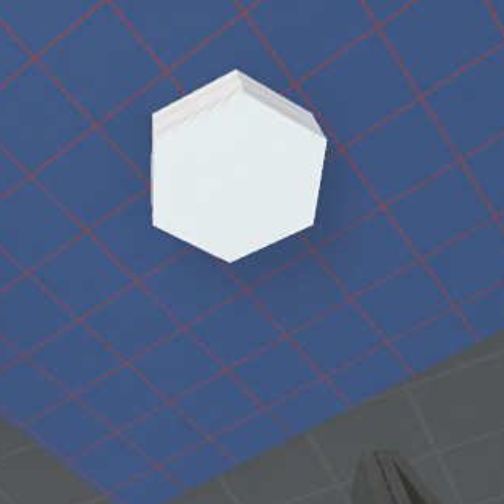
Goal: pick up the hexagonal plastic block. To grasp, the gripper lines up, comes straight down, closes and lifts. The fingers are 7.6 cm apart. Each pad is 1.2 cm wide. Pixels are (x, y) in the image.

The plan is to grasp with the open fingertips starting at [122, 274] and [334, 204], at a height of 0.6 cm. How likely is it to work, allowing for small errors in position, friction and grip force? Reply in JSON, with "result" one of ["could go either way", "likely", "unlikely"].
{"result": "unlikely"}
